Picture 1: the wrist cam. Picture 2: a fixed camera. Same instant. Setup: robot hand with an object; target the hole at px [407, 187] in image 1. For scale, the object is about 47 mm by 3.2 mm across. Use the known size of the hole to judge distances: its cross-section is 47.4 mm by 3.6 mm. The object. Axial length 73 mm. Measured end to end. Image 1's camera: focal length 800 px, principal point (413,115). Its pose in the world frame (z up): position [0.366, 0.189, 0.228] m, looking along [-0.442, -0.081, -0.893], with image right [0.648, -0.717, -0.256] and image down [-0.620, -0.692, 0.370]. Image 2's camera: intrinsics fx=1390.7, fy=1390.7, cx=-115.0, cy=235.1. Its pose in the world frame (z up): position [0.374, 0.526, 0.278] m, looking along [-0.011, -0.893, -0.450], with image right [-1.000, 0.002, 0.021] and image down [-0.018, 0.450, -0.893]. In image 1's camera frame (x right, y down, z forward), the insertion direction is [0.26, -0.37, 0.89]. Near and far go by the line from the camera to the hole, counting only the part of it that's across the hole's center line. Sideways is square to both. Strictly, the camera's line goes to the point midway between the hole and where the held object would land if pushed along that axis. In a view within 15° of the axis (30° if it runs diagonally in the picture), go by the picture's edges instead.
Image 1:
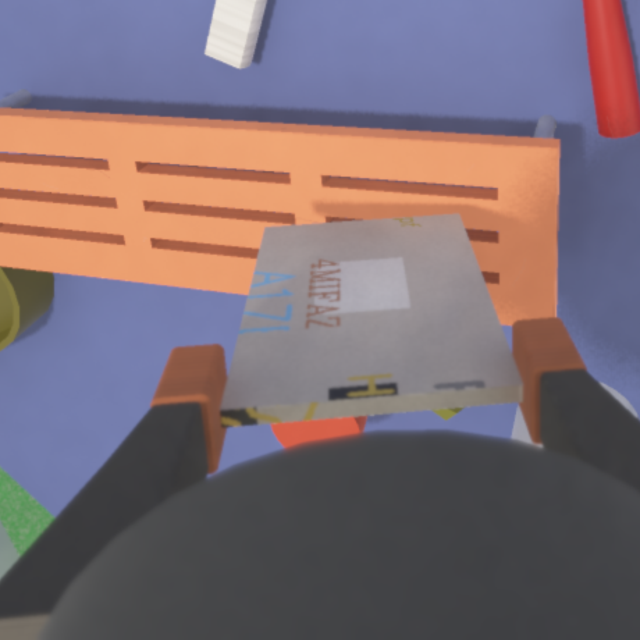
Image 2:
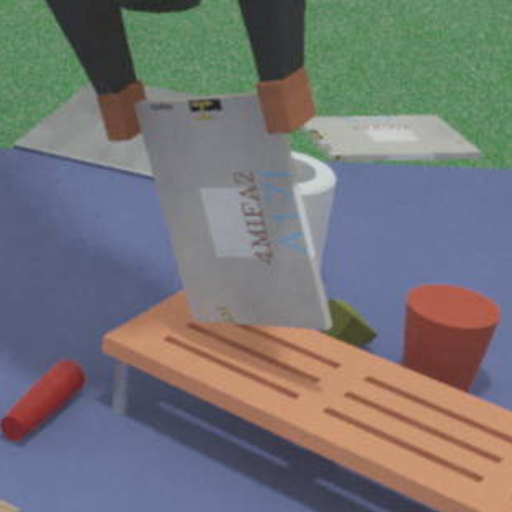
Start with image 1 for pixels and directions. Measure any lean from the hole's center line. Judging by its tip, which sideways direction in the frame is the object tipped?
Left
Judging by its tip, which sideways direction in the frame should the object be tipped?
Right
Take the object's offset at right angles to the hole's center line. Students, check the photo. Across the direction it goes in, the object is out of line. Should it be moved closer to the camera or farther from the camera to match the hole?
Closer
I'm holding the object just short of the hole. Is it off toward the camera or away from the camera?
It's off away from the camera.
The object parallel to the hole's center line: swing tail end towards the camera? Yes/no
No
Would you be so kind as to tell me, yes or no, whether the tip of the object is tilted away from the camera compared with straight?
Yes
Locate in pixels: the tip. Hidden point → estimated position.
(363,225)
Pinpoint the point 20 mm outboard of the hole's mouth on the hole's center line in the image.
(384,225)
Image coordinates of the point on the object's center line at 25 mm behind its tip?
(365,271)
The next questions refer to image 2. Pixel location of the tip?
(260,323)
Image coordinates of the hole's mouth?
(229,366)
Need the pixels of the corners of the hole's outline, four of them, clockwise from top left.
(162,339), (168,335), (301,394), (295,399)
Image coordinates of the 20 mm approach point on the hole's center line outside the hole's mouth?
(238,310)
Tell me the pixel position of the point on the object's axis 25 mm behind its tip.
(240,248)
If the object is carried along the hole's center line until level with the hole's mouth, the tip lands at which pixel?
(252,371)
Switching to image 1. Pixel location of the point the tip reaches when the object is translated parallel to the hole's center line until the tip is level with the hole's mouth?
(383,193)
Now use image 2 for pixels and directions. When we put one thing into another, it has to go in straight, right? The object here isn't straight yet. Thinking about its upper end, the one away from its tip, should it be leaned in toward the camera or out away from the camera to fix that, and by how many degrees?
In toward the camera, 3 degrees.
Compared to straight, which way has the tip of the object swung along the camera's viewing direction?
Toward the camera
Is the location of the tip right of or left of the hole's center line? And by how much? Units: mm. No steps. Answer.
Right, 6.9 mm
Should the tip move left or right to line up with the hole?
Left
